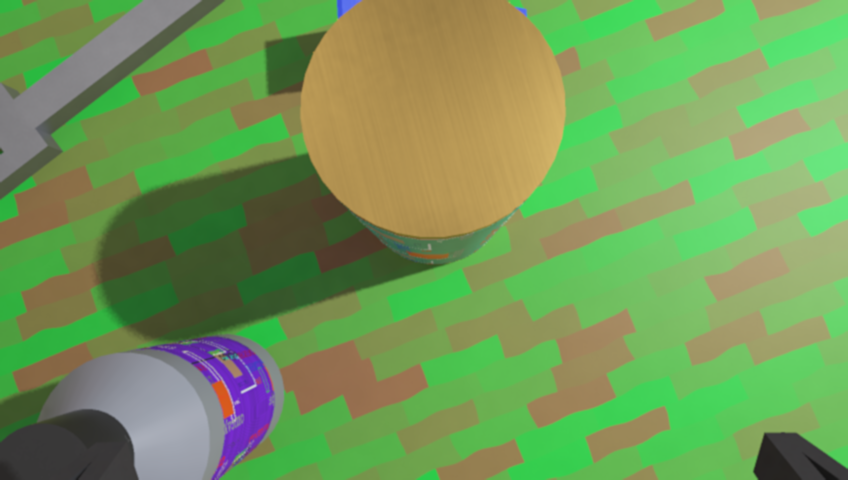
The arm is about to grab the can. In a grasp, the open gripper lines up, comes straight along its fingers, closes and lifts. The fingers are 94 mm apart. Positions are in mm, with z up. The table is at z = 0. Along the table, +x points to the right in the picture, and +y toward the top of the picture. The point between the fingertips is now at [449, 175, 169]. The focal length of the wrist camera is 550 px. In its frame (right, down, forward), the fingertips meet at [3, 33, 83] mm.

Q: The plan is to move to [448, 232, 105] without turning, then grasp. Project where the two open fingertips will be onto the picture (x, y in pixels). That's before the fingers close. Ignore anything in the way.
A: [264, 180] and [604, 172]

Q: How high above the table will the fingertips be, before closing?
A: 105 mm

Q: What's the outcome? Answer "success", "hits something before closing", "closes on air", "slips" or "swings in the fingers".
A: success
